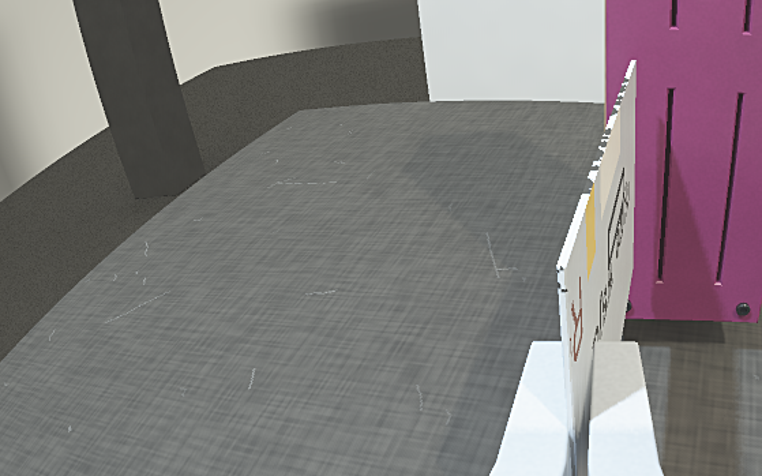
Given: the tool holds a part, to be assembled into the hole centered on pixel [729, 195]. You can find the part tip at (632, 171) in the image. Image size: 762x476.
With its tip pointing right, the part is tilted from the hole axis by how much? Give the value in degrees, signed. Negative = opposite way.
6

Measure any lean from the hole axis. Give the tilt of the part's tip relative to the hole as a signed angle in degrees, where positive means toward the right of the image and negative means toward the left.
+6°

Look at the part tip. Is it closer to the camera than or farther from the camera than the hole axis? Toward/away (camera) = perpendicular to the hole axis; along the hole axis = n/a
Closer

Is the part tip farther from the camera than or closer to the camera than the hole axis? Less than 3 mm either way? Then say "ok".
Closer

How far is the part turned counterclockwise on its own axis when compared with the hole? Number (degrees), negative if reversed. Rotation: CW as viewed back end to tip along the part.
1
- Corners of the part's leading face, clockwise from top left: (631, 65), (635, 65), (633, 263), (629, 263)
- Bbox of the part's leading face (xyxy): [629, 65, 635, 263]
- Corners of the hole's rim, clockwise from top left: (738, 98), (743, 98), (720, 280), (716, 280)
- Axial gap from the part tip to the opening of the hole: 7.7 mm
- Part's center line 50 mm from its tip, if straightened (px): (640, 292)
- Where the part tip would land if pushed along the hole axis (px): (632, 159)
